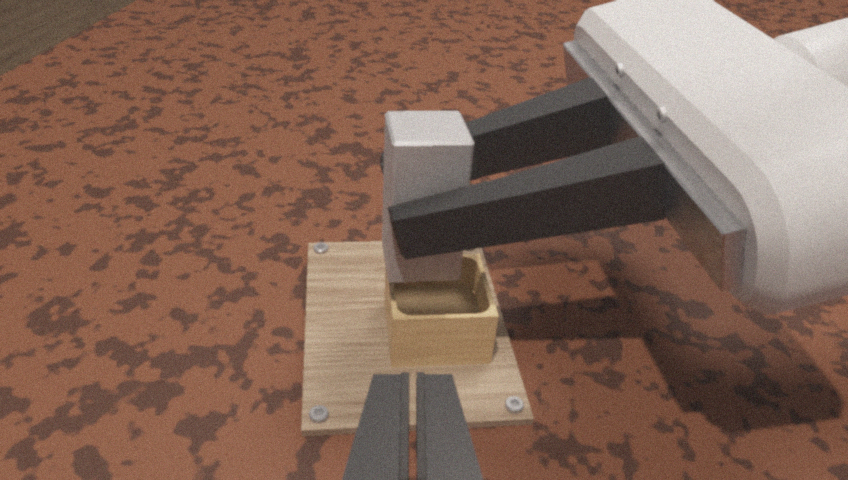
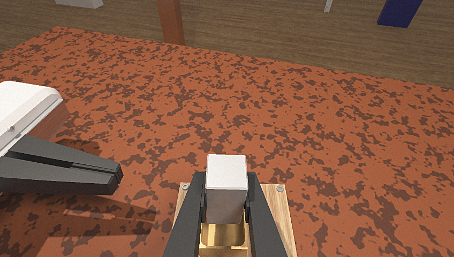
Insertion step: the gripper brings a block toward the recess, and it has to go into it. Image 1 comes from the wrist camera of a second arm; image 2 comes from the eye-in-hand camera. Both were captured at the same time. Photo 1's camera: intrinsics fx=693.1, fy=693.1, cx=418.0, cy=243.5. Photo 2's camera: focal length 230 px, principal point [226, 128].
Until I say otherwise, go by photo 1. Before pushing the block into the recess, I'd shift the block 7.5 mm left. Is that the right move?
No. That move goes the wrong way. Swing the block's upper end 2 degrees closer to the camera, pivoting on its leading end. Move the block 7.5 mm right. Then push it straight in.
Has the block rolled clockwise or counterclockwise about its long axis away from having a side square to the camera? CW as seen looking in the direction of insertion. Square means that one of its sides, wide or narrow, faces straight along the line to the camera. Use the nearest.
Counterclockwise
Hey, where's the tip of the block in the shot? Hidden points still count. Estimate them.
[419, 262]
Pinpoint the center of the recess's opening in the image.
[439, 284]
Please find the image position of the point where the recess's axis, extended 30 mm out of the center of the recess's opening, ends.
[445, 214]
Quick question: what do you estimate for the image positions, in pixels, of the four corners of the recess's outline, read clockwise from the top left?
[390, 258], [476, 256], [492, 313], [397, 316]
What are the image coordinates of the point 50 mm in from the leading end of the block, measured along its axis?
[427, 129]
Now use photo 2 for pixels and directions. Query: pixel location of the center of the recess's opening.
[223, 223]
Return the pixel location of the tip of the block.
[223, 208]
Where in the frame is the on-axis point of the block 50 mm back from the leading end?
[226, 171]
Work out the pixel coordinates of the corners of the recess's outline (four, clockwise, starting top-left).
[203, 202], [243, 203], [245, 246], [199, 245]
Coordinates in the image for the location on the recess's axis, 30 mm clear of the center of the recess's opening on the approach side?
[222, 205]
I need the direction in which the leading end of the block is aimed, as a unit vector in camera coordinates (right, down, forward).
[-0.05, 0.69, 0.72]
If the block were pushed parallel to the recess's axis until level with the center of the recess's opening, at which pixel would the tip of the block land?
[223, 213]
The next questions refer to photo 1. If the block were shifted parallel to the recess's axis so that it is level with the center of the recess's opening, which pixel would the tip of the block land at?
[418, 284]
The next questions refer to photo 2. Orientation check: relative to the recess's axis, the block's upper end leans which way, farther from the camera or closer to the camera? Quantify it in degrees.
0 degrees
